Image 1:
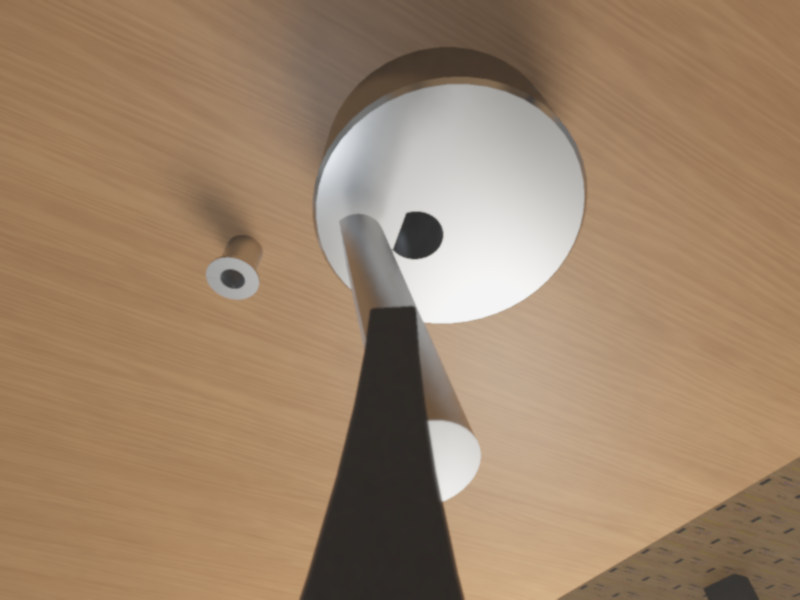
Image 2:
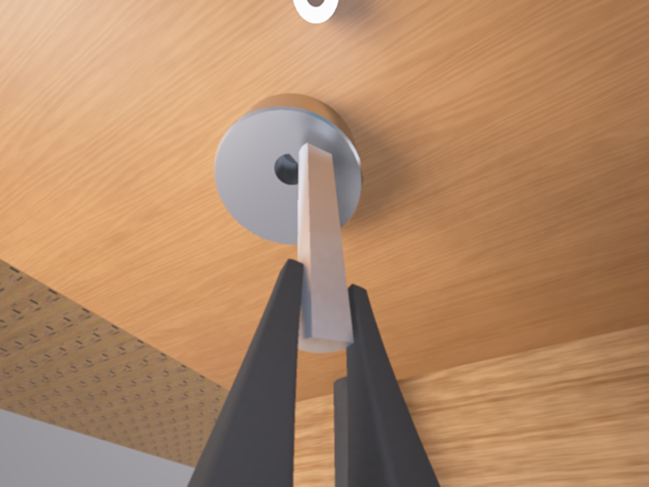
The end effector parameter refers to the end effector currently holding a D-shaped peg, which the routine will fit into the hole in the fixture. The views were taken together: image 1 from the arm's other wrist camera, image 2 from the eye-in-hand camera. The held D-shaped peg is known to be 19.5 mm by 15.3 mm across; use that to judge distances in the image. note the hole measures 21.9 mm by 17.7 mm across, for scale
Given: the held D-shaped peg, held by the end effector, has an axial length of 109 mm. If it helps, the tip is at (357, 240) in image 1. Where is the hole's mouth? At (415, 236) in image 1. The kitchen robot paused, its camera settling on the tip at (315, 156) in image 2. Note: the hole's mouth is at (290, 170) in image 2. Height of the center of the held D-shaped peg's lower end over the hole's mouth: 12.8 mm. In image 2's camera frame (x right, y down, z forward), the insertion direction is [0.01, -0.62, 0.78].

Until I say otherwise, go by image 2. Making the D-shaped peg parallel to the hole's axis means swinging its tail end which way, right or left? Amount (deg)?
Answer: 7 deg left
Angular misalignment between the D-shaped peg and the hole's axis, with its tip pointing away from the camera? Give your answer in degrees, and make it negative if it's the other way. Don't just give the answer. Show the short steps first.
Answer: If it were straight, the D-shaped peg would be seen about 20° from end-on
It's seen about 34° from end-on
Its tail end leans 34 - 20 = 14° away from the camera, so its tip points towards the camera
=> -14
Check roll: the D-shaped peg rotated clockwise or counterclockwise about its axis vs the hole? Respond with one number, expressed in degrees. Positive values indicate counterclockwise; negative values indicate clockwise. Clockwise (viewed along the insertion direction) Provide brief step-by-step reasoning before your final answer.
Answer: Across its tip, its midline runs from (300, 149) to (329, 162)
Matched to the hole, that would run from (304, 144) to (325, 166)
So it's rolled about 22° counterclockwise
=> 22
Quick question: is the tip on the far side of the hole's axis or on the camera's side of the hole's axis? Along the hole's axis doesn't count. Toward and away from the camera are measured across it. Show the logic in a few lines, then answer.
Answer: Image 2: tip at (315, 156), hole at (290, 170)
Image 1: tip at (357, 240), hole at (415, 236)
Let g be the gap along the axis, d the offset away from image 2's camera, and s the offset to the right in image 2
s ≈ 13.4 mm
In image 2 it looks -11.8 mm out along the axis: 0.41 g + 0.91 d - 0.08 s = -11.8
In image 1 it looks -0.1 mm out along the axis: 0.52 g - 0.24 d - 0.82 s = -0.1
Solving: g = 12.8 mm, d = -17.6 mm
=> Camera's side
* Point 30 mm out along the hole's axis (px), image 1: (418, 282)
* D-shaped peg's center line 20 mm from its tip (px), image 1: (364, 261)
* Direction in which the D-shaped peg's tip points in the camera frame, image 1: [-0.18, -0.45, 0.87]
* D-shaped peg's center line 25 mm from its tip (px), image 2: (316, 183)
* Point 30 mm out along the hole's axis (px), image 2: (285, 191)
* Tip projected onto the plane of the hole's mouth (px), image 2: (316, 148)
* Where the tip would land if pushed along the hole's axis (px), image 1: (359, 222)
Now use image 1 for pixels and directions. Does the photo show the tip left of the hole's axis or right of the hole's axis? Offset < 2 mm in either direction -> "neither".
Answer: Left
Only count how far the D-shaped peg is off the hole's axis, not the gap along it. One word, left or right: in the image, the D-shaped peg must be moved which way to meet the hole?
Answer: right
